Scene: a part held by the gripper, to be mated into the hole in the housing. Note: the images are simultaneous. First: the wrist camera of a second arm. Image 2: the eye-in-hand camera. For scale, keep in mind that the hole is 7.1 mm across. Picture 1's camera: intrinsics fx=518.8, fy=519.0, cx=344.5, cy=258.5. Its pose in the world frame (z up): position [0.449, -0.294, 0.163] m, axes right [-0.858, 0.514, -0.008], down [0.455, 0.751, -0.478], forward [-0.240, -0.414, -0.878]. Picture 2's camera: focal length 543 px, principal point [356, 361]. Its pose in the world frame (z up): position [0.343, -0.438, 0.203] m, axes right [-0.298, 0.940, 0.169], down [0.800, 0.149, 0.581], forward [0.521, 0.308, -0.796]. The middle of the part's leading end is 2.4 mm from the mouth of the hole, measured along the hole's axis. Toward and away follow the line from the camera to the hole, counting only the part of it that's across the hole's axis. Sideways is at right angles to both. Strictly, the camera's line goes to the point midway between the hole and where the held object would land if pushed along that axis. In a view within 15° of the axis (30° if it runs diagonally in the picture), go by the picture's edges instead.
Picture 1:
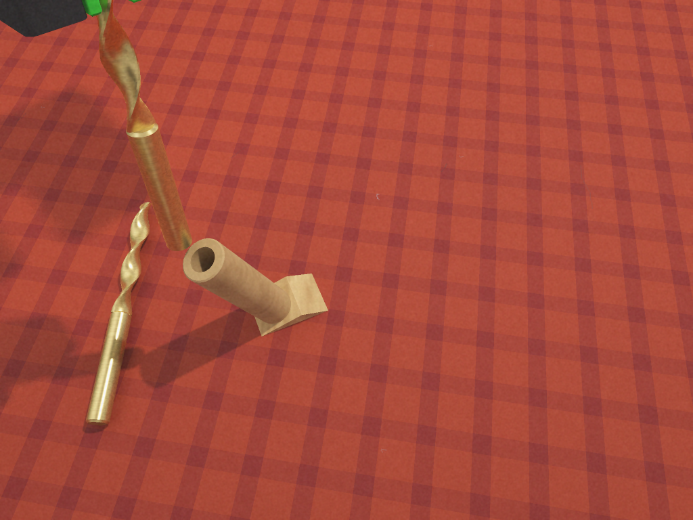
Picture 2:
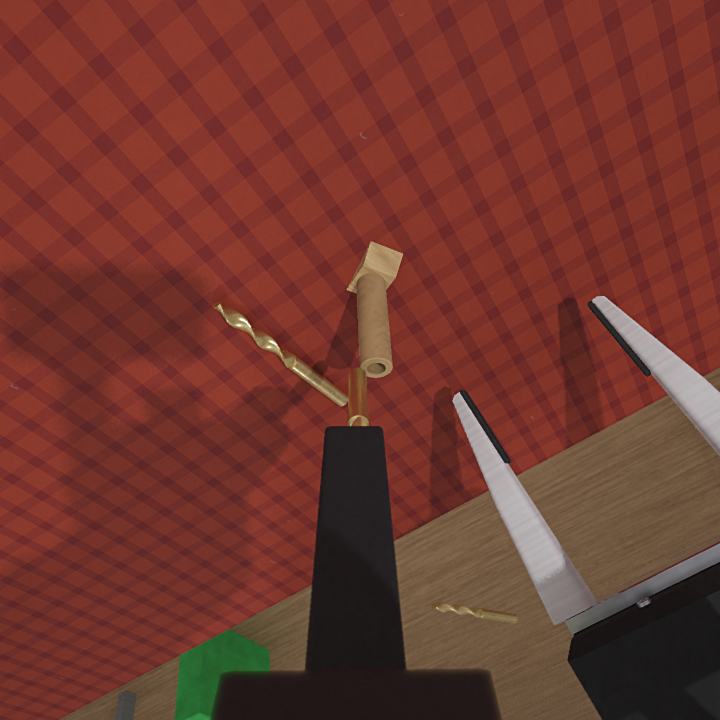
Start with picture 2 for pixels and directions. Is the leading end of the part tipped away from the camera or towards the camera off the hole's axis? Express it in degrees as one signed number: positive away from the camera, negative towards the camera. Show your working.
If it were straight, the part would be seen about 54° from end-on
It's seen about 26° from end-on
Its tail end leans 54 - 26 = 28° towards the camera, so its leading end points away from the camera
Answer: 28

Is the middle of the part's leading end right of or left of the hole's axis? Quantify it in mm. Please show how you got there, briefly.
Leading end at [357, 374], hole at [376, 368]
Gap along the axis ≈ 2.4 mm
Pushed straight in, it lands at [357, 369]
Its miss has a component of 19.1 px left
Scale that way ≈ 2.7 px/mm
Offset = 19.1 / 2.7 = 7.1 mm
Answer: Left, 7.1 mm

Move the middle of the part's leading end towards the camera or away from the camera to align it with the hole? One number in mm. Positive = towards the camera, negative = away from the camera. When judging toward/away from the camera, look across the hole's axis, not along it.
0.0
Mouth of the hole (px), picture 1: [202, 259]
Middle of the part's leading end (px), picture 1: [180, 243]
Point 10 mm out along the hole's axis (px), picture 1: [180, 245]
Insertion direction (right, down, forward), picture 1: [0.29, 0.35, 0.89]
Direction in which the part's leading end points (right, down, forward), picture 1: [0.00, 0.68, 0.73]
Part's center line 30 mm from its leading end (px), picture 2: [358, 416]
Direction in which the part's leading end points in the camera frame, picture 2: [-0.01, -0.42, 0.91]
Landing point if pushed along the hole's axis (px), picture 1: [185, 247]

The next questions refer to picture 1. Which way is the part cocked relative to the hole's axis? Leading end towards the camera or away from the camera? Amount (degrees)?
Away, 1°

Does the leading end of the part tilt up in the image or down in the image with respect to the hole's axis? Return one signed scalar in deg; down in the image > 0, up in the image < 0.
27

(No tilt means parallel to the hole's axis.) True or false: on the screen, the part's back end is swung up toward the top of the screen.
True
